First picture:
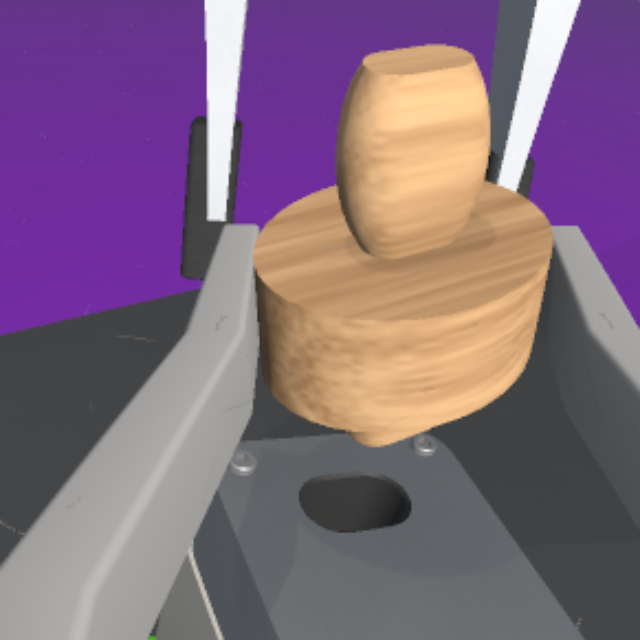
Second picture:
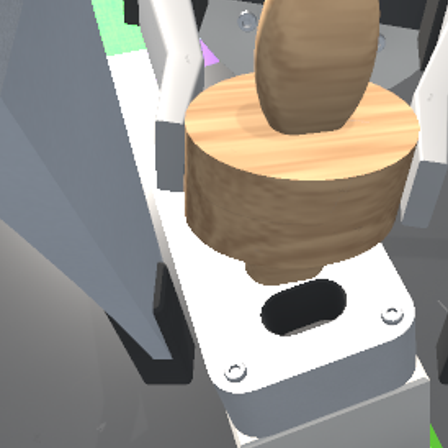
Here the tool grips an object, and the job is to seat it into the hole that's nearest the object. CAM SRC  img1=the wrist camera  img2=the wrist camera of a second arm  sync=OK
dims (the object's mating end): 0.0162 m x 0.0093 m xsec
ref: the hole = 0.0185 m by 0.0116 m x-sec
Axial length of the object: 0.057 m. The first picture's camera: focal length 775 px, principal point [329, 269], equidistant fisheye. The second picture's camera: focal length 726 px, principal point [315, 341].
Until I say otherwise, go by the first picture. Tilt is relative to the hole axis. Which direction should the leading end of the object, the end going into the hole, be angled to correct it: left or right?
left
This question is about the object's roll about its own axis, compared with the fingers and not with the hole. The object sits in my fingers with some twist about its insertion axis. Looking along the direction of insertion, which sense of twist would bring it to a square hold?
Clockwise
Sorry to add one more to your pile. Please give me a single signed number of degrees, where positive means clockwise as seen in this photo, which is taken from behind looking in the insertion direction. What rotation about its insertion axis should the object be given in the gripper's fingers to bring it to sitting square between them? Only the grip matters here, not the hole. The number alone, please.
25
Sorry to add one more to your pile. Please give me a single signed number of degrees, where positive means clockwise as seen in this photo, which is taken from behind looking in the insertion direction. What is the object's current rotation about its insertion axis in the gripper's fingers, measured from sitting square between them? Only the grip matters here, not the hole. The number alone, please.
-25
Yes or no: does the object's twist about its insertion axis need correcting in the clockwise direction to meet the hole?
Yes
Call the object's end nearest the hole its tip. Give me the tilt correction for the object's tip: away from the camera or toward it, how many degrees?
Toward the camera, 12°
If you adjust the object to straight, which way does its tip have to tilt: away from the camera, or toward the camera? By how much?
Toward the camera, 12 degrees
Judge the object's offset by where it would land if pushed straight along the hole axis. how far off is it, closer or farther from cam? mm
farther, 3 mm
